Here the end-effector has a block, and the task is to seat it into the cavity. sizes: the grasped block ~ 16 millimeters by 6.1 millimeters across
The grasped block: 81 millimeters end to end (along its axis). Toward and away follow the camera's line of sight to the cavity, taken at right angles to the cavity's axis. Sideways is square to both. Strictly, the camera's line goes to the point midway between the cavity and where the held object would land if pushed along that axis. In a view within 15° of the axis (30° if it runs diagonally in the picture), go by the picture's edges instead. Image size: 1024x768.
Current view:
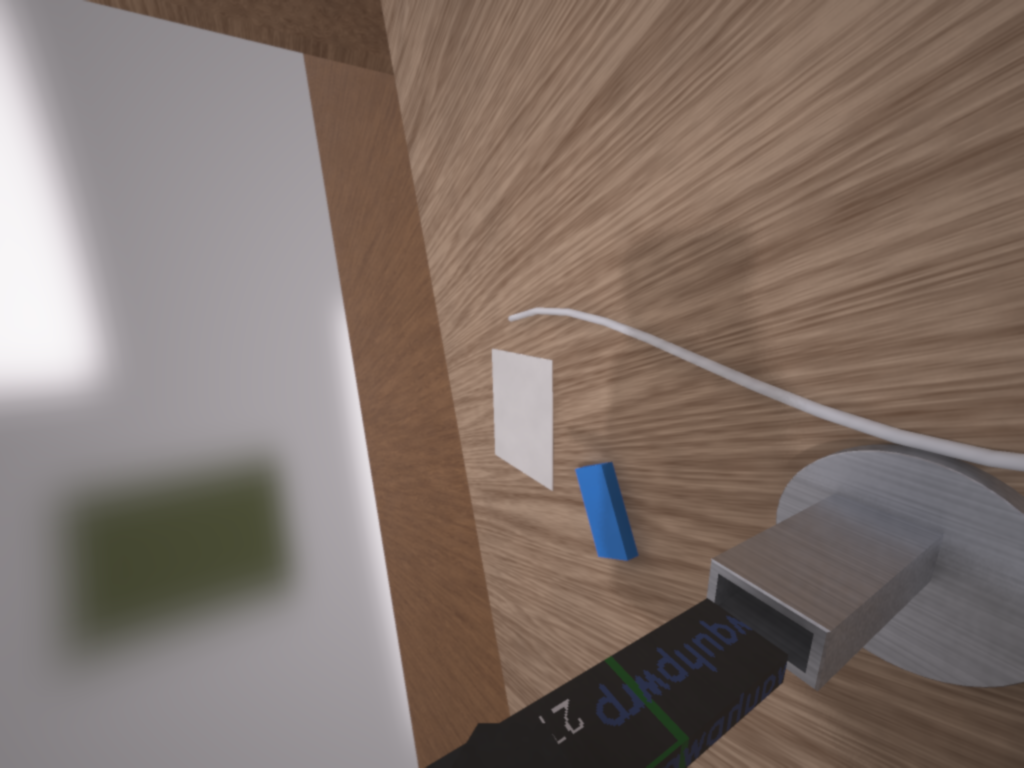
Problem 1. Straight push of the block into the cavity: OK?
Yes. It's lined up and straight, so push it straight in.
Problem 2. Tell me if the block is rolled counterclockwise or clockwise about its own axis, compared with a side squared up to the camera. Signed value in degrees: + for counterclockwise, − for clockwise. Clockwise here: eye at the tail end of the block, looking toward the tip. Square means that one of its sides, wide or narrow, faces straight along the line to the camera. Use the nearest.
27.4
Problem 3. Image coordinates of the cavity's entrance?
(758, 619)
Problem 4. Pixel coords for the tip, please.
(743, 636)
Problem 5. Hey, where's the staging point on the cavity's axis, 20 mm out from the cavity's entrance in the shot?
(695, 664)
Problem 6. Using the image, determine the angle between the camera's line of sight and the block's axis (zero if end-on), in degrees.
46.1
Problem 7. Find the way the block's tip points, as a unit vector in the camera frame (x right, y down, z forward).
[0.86, -0.12, 0.50]
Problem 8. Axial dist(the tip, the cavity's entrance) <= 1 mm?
No
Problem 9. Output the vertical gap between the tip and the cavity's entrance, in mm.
6.5
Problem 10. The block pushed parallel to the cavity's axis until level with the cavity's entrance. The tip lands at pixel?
(762, 622)
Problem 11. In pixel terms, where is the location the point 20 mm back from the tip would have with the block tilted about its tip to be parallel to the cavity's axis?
(675, 685)
